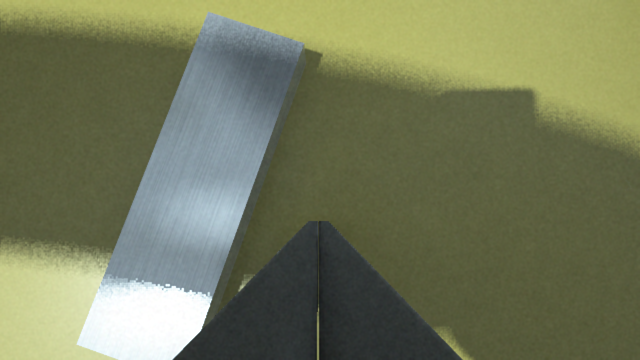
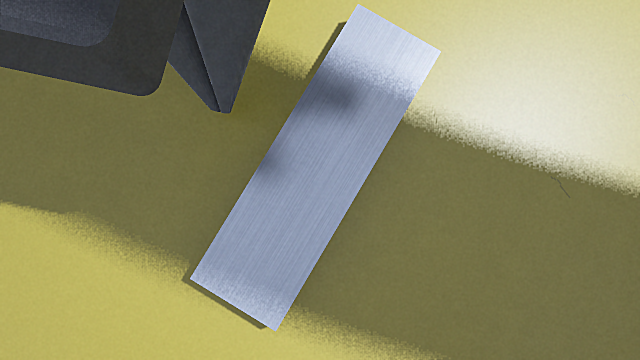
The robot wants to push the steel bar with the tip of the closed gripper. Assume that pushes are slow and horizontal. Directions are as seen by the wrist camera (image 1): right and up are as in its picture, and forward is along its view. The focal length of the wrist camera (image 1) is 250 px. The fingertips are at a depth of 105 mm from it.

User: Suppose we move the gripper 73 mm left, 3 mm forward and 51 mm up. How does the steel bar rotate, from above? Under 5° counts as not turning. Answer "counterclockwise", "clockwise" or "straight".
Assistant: counterclockwise

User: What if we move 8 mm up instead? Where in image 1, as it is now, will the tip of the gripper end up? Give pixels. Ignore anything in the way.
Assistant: (318, 206)
